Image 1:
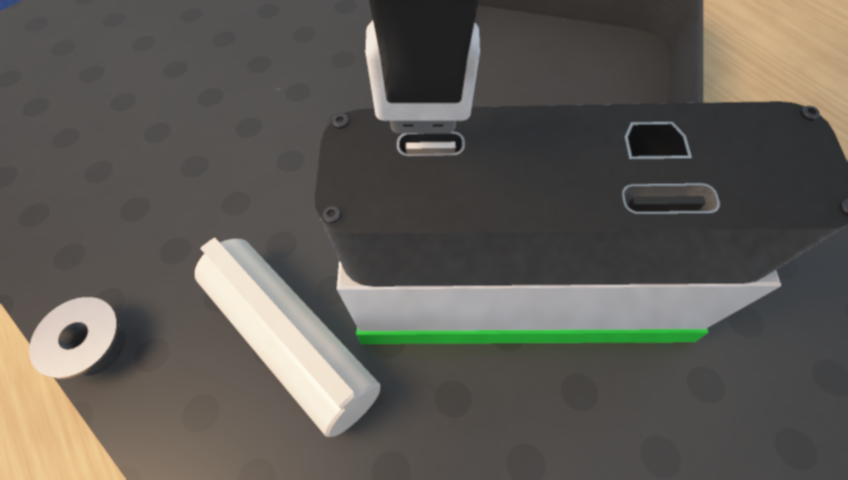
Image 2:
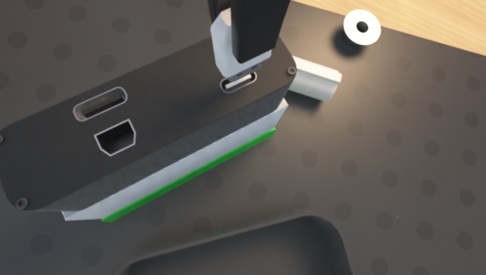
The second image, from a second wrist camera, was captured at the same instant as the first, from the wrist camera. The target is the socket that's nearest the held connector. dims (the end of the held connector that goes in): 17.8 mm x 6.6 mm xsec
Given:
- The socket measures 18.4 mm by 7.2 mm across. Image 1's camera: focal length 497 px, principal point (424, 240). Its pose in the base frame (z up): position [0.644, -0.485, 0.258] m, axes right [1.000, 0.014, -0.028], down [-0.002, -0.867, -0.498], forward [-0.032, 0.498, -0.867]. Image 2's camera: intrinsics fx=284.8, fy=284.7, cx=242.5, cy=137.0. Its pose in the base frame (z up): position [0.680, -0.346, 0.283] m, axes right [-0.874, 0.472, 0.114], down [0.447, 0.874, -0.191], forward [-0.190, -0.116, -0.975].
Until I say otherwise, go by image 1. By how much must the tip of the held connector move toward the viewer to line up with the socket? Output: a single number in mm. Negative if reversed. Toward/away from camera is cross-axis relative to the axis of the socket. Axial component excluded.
0
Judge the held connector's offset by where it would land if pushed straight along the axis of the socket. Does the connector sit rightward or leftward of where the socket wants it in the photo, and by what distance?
Leftward, 2 mm
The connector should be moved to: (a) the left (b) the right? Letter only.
b
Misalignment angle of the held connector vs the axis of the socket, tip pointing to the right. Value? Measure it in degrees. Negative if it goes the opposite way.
-1
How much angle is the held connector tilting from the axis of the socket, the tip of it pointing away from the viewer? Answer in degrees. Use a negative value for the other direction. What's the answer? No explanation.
6
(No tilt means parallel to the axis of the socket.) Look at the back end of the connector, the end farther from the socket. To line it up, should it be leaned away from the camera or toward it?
Away
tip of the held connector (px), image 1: (423, 123)
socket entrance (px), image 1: (430, 143)
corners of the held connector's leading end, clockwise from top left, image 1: (390, 113), (455, 113), (455, 134), (390, 134)
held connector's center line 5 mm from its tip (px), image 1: (423, 113)
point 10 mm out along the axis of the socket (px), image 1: (430, 121)
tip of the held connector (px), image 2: (243, 70)
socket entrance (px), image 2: (238, 80)
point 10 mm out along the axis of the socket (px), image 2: (239, 71)
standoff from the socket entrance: 9 mm
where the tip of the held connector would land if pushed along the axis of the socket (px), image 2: (242, 79)
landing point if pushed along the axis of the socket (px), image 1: (423, 143)
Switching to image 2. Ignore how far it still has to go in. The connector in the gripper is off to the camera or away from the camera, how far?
Away from the camera, 1 mm.
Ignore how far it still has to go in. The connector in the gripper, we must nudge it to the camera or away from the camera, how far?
To the camera, 1 mm.
